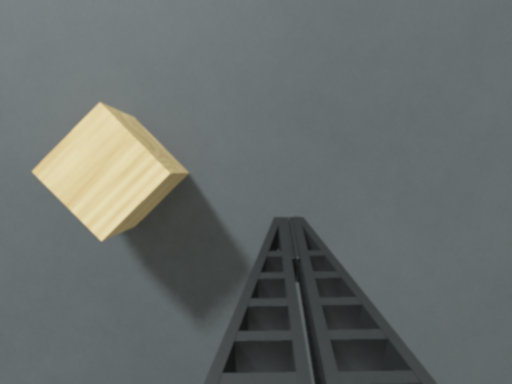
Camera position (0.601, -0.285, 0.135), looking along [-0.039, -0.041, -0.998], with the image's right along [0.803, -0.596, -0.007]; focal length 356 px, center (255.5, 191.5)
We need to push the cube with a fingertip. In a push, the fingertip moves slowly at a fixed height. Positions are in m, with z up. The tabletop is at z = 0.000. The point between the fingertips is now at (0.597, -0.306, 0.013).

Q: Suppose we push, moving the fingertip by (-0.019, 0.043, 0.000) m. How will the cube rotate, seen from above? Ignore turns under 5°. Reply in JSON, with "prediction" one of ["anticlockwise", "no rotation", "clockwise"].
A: {"prediction": "anticlockwise"}

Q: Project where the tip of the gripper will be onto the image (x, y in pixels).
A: (170, 160)
